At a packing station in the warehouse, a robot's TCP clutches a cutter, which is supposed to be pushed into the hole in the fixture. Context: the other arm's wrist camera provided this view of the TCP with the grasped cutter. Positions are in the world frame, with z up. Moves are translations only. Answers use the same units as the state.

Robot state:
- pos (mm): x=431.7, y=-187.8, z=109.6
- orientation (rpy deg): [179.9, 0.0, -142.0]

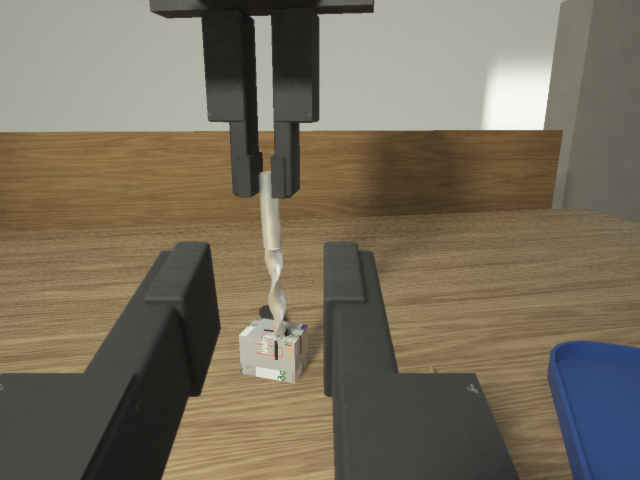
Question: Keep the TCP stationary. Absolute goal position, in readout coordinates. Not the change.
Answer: x=431.7, y=-187.8, z=109.6

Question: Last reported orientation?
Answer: [179.9, 0.0, -142.0]
